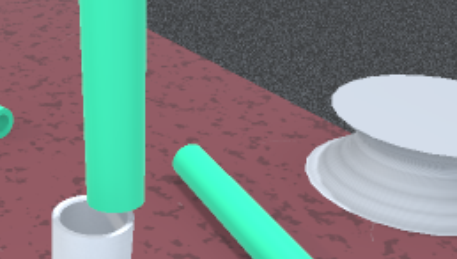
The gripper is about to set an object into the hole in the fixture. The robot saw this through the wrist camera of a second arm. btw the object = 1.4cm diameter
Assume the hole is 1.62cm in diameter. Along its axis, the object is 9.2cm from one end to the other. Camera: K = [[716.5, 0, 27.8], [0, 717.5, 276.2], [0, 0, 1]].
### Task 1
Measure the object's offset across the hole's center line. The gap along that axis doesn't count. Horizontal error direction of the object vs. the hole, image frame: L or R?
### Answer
R
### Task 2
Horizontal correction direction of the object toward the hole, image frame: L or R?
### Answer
L
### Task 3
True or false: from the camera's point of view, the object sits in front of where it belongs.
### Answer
False
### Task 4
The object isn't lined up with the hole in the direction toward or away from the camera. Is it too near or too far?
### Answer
Too far
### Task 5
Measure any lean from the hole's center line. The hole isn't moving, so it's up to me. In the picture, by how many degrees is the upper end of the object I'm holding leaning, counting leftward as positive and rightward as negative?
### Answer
4°
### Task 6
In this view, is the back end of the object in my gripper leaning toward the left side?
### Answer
Yes
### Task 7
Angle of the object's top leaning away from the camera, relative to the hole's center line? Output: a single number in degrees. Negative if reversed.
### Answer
+4
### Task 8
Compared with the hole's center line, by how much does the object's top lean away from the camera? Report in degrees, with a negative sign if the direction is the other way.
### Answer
+4
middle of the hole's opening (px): (93,215)
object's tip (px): (115,199)
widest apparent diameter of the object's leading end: 57 px
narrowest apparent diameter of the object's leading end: 26 px
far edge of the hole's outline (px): (94,198)
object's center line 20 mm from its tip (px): (114,121)
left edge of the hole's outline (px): (59,214)
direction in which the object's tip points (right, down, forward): [0.08, 0.84, 0.53]
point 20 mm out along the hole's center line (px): (95,140)
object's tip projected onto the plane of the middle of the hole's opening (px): (115,207)
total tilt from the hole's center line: 6 deg
